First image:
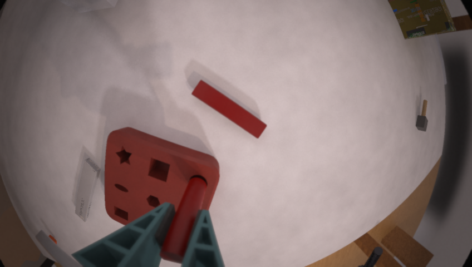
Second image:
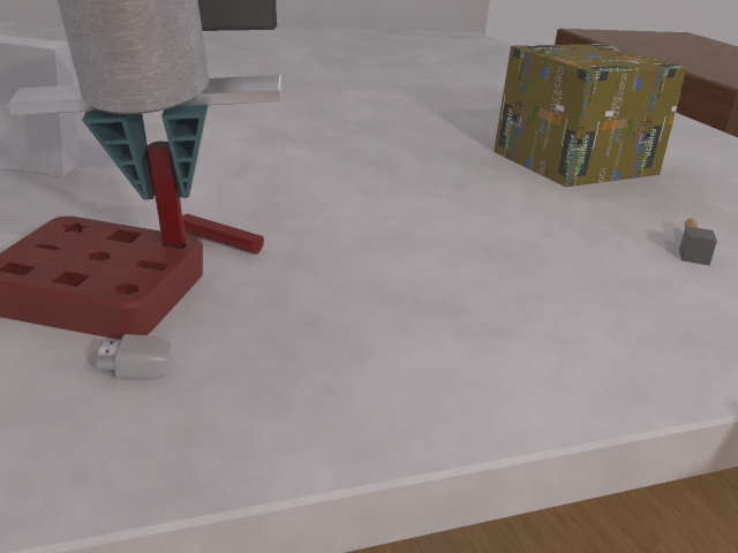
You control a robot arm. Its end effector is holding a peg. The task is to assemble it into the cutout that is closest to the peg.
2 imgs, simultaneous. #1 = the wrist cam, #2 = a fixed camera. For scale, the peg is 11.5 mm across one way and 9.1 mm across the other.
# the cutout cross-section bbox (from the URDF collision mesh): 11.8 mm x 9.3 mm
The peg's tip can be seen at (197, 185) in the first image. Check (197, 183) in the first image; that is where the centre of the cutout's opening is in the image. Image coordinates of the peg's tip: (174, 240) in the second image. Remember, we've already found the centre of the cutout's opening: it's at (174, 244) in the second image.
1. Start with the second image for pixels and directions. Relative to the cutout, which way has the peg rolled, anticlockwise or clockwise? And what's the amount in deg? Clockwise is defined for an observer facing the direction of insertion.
14 degrees anticlockwise

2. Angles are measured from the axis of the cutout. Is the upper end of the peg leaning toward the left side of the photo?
Yes

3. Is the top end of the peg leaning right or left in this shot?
Left.

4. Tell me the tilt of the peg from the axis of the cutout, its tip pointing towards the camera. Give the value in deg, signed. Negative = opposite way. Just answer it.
-9
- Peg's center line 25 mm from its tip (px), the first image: (187, 213)
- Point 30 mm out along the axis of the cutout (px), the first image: (191, 211)
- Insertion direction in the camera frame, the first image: [-0.09, -0.18, 0.98]
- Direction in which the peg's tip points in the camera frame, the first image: [0.02, -0.33, 0.94]
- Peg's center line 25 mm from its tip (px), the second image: (167, 196)
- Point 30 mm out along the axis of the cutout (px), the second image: (173, 188)
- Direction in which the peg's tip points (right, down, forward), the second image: [-0.01, 0.81, 0.58]
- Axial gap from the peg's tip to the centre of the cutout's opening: 2.4 mm
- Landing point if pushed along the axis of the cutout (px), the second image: (174, 244)
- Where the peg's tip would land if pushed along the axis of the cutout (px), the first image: (197, 183)

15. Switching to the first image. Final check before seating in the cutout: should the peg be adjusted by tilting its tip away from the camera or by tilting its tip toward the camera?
It should be adjusted by tilting its tip 10° away from the camera.

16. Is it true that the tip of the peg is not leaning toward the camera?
No
